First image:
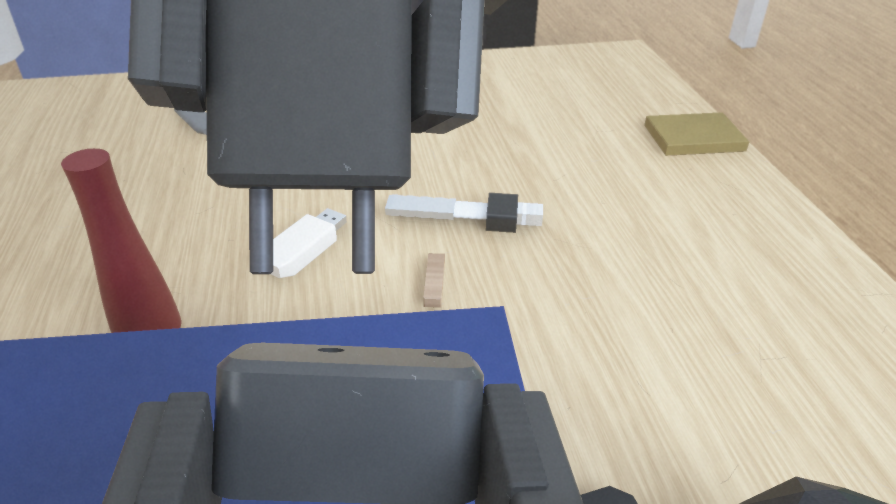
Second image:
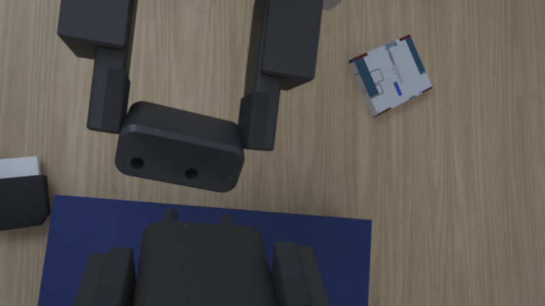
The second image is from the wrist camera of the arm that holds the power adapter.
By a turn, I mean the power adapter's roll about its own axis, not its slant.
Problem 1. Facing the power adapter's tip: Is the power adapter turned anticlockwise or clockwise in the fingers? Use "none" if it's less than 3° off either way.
Anticlockwise
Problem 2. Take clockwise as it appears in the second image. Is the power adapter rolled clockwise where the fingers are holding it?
Yes
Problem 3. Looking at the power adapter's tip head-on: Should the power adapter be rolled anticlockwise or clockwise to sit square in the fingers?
Clockwise
